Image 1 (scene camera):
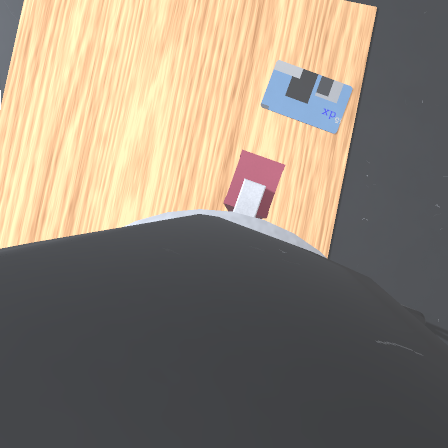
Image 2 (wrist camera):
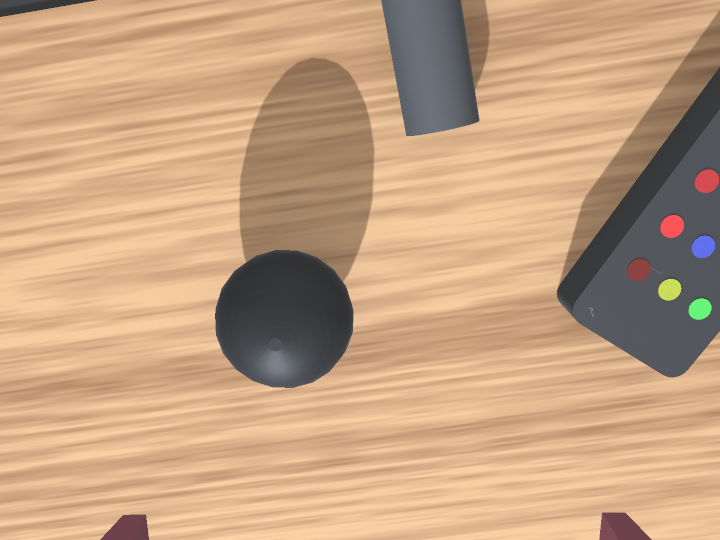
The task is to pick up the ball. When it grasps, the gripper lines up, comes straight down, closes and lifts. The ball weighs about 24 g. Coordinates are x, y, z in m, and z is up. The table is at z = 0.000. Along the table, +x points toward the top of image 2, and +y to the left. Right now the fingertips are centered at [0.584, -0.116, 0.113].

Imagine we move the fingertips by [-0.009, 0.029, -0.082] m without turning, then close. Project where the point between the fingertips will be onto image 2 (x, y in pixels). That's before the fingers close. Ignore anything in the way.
[274, 372]

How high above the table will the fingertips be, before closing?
0.031 m

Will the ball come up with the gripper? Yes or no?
No

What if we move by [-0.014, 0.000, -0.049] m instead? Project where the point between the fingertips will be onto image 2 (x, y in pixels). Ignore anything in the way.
[369, 447]

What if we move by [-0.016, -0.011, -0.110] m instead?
[401, 357]

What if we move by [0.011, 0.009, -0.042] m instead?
[331, 368]

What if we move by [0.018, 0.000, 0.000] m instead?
[373, 431]
